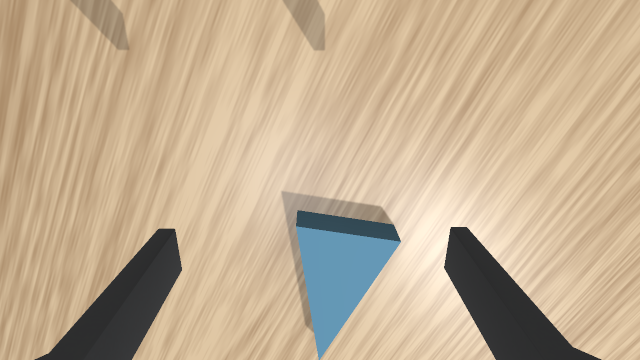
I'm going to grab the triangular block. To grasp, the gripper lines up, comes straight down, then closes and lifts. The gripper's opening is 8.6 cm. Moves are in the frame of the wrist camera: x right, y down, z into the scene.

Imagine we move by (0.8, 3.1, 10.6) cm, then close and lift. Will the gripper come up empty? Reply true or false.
false

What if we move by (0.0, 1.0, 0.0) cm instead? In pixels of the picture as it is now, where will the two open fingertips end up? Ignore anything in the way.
(178, 281) and (447, 279)

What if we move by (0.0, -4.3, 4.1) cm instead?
(216, 132) and (413, 132)

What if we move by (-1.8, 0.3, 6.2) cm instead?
(192, 232) and (366, 231)

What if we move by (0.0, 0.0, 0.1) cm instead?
(179, 249) and (446, 247)

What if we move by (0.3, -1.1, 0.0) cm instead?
(187, 214) and (455, 213)

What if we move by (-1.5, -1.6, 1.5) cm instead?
(153, 196) and (391, 195)

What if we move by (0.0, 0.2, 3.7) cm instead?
(213, 236) and (416, 235)
